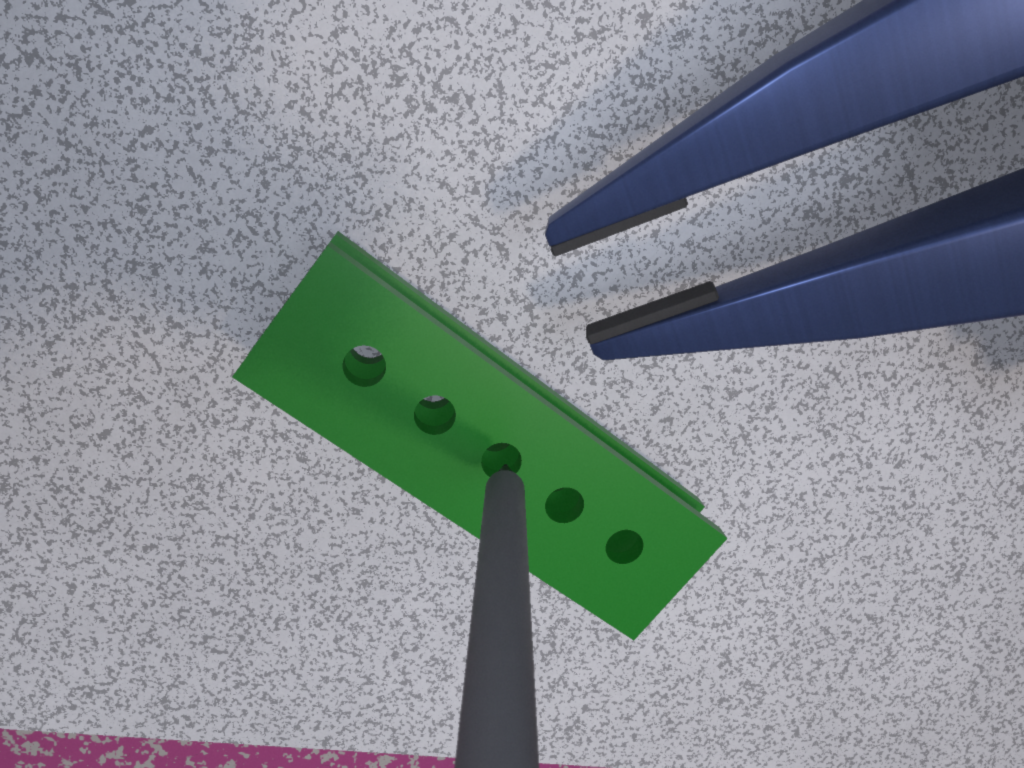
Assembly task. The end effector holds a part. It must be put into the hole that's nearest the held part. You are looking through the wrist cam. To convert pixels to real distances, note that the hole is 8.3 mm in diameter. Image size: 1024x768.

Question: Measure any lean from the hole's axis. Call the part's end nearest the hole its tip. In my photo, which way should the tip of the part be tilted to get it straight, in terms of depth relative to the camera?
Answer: Toward the camera
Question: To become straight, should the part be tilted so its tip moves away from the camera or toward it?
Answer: It should be tilted so its tip moves toward the camera.
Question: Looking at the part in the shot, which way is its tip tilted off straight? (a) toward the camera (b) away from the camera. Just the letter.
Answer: b
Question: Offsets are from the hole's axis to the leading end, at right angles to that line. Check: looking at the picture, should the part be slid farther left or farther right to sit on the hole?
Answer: Farther left
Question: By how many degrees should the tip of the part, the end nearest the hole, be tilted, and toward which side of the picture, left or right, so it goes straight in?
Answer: 4° to the left
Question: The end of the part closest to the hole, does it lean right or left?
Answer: It leans right.
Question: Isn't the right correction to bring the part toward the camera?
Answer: Yes
